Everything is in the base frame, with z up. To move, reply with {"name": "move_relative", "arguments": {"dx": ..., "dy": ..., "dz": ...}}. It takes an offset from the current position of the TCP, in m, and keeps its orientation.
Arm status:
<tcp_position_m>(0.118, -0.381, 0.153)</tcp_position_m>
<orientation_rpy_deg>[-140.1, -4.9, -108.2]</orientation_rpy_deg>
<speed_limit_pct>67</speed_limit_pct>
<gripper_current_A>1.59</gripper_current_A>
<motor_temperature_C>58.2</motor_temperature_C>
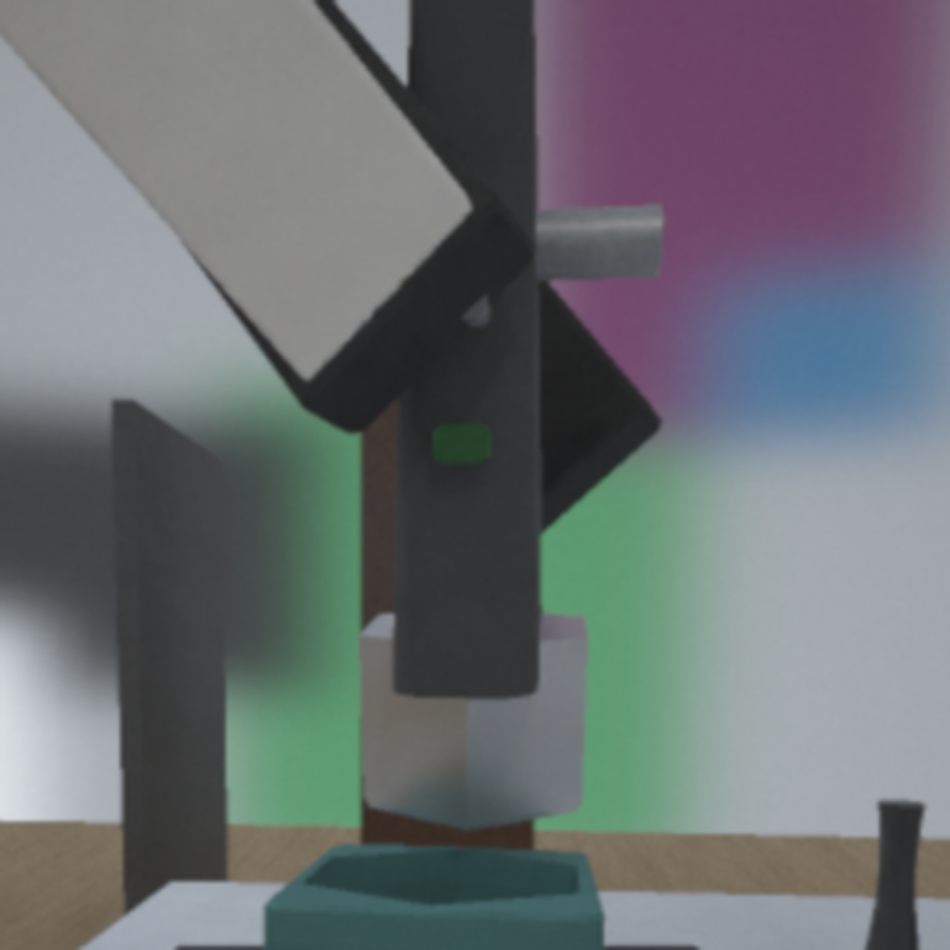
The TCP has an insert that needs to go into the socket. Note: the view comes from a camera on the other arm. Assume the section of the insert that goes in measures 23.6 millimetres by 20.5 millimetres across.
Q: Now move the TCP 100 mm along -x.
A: {"name": "move_relative", "arguments": {"dx": -0.100, "dy": 0.000, "dz": 0.000}}
